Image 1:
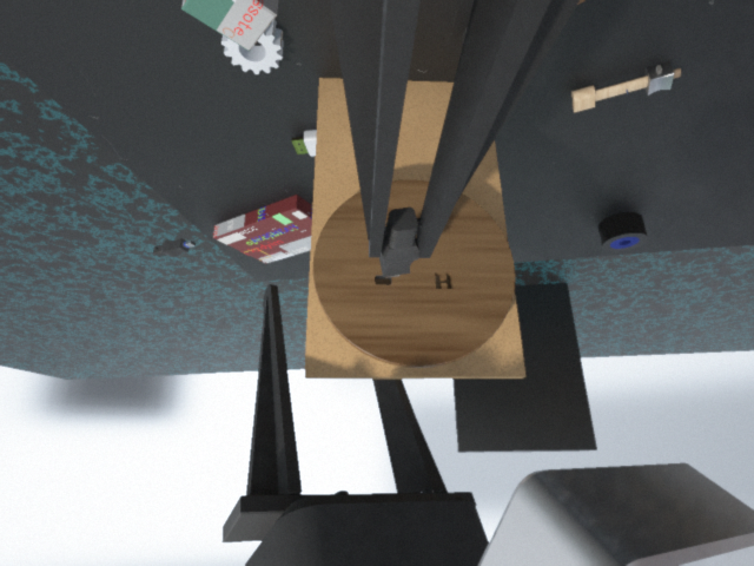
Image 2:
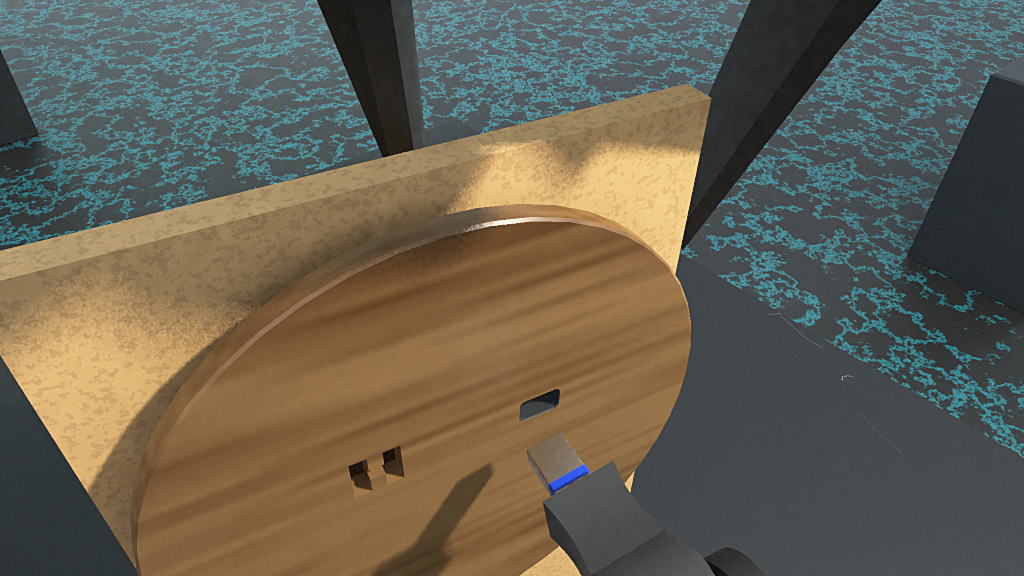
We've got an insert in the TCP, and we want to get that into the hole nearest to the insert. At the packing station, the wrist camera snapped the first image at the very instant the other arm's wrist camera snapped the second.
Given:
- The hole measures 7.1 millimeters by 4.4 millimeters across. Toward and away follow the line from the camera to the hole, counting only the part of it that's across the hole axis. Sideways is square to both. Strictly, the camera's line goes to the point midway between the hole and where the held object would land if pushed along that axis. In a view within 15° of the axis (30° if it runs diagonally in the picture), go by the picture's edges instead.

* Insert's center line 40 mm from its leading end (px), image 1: (401, 228)
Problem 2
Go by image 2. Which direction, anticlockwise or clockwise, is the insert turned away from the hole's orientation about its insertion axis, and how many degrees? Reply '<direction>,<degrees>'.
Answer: anticlockwise,10
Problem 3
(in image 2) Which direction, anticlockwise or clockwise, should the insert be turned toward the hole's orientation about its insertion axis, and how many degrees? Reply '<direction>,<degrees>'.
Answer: clockwise,10
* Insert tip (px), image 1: (392, 273)
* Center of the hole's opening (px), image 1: (383, 280)
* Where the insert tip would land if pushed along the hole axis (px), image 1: (390, 280)
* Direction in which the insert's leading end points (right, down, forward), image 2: [-0.47, -0.57, 0.67]
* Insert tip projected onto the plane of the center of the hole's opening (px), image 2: (520, 413)
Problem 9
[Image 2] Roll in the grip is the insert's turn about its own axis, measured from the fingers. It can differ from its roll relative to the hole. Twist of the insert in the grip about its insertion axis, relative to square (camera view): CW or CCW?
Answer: CCW
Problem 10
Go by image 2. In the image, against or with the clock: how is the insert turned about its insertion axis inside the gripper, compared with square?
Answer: against the clock
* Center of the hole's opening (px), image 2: (539, 405)
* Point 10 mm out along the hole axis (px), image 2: (572, 450)
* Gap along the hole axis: 7.4 mm
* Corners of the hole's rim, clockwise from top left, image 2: (520, 404), (559, 388), (557, 406), (520, 422)
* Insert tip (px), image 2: (544, 446)
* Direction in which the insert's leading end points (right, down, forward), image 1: [-0.05, 0.37, 0.93]
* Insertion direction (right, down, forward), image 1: [-0.05, 0.37, 0.93]
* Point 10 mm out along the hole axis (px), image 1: (384, 271)
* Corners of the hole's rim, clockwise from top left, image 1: (375, 275), (391, 275), (391, 284), (375, 284)
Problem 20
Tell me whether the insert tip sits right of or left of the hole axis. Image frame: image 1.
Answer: Right
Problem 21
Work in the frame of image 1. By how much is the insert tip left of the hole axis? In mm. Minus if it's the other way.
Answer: -3.4
